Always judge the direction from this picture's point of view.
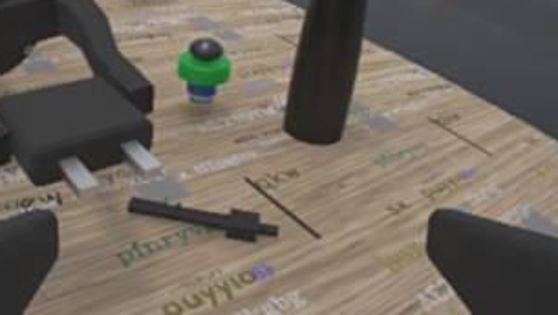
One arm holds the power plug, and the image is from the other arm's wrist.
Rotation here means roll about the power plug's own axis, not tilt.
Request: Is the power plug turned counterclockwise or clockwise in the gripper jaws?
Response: Clockwise
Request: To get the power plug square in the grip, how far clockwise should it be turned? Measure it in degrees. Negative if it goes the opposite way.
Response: -6.0
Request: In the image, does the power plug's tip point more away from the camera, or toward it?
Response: Toward
